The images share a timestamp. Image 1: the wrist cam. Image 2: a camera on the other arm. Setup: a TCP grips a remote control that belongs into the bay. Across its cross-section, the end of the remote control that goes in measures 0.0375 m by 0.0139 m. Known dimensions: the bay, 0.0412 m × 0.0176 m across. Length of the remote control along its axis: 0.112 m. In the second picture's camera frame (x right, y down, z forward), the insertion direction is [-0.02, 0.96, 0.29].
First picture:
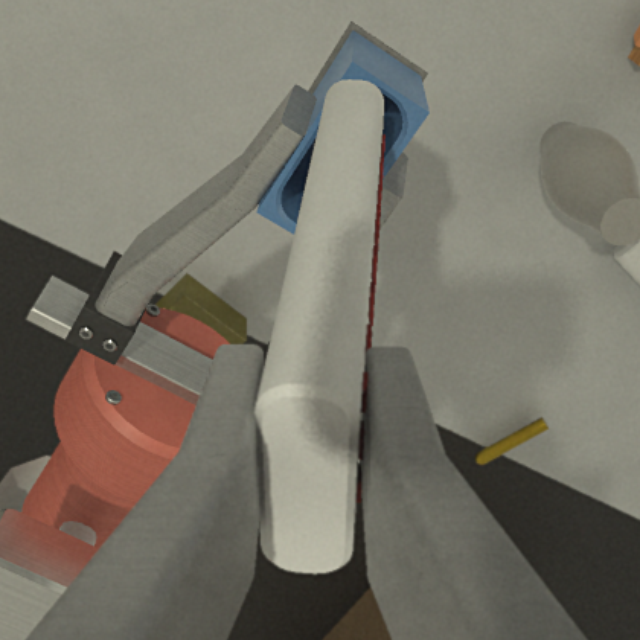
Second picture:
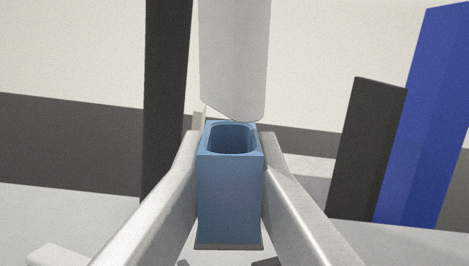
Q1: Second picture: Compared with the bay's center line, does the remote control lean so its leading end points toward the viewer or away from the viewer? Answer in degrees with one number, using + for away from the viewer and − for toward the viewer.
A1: 6.1
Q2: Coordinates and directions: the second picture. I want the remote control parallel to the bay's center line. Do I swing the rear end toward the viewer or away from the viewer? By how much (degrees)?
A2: Away, 6.1°
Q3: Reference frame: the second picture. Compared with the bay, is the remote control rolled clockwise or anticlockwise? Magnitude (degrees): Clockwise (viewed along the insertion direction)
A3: Anticlockwise, 31.1°
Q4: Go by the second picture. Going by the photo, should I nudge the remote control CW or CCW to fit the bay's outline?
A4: Nudge it 31.1° CW.
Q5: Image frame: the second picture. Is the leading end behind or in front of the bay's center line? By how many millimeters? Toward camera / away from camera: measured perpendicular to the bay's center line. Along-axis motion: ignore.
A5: Behind, 7 mm
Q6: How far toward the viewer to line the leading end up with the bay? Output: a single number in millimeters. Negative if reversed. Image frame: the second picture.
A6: 7
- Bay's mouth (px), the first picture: (340, 164)
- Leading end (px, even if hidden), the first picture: (352, 153)
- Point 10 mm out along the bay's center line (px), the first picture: (339, 178)
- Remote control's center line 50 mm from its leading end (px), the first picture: (337, 261)
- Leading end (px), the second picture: (229, 108)
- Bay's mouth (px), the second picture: (230, 135)
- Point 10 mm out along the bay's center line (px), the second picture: (230, 111)
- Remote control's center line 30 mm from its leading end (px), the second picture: (230, 34)
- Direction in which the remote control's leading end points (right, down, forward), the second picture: [-0.02, 0.92, 0.39]
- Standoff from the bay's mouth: 9 mm
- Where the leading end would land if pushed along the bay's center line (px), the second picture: (229, 130)
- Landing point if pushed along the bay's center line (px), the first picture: (353, 141)
